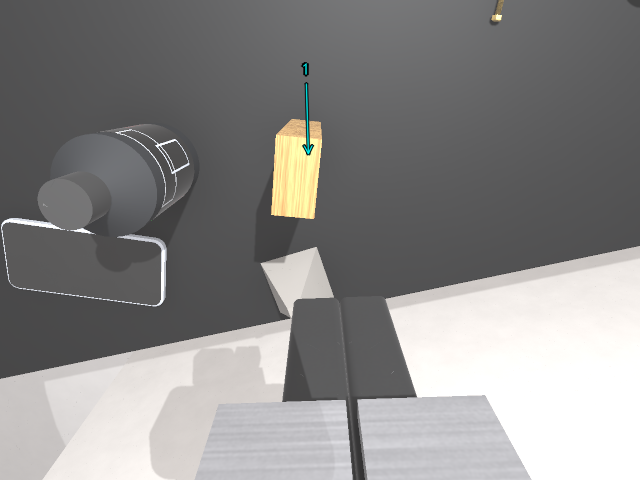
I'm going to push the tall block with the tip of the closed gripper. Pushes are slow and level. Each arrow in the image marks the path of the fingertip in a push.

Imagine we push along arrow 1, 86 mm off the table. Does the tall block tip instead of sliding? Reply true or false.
true
